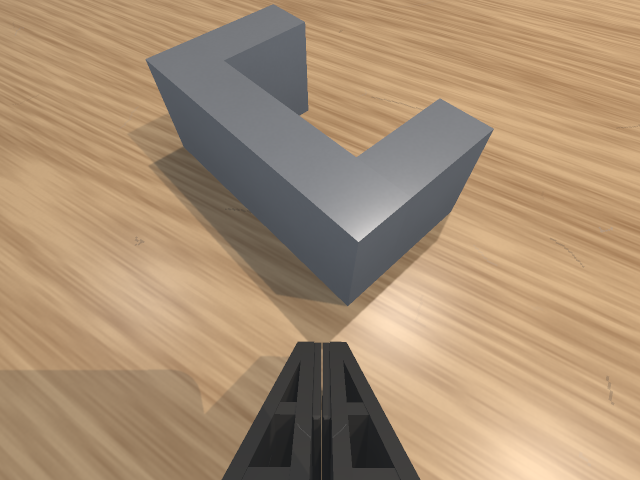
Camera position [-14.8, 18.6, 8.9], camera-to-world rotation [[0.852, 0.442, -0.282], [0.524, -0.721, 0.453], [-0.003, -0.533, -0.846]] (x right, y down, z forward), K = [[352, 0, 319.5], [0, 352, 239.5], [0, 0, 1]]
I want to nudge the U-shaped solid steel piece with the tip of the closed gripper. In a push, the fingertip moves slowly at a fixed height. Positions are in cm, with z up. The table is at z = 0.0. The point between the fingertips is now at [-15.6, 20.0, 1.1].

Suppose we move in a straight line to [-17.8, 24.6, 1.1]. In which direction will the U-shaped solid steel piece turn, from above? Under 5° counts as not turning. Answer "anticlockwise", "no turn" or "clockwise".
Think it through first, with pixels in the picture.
The push goes from [321, 373] to [339, 189].
In the picture, it goes mostly up.
The center of mass is at [292, 148]. Projected to the push's height, it's at [294, 162].
The push's line passes right of the center of mass.
Pushing up, right of the center of mass, turns it counterclockwise.
Answer: anticlockwise
